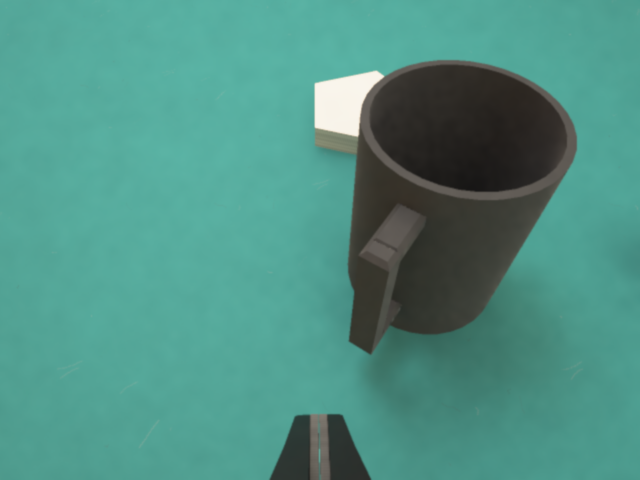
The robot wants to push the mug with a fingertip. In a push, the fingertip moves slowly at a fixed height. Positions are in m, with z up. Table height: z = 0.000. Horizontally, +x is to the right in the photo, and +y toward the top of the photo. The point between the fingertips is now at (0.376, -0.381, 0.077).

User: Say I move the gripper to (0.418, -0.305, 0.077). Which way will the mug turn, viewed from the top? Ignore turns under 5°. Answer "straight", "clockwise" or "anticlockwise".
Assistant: straight
